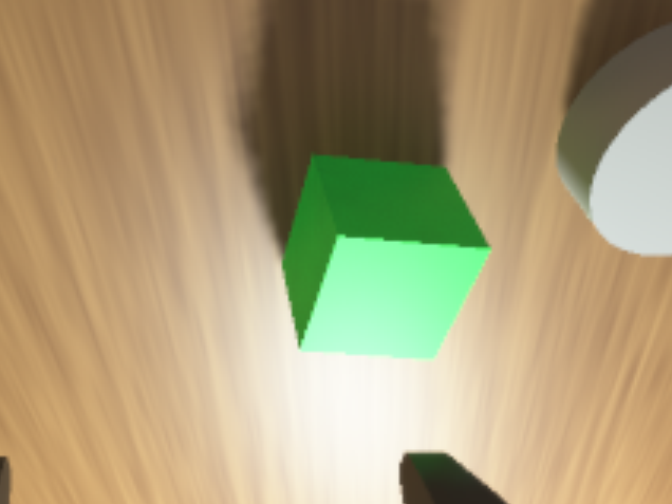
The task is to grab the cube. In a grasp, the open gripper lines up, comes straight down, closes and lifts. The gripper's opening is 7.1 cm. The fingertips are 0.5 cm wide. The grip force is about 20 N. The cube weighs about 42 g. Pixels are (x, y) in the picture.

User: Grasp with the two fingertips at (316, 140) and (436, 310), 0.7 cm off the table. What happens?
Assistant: It's held firmly, and lifts cleanly.
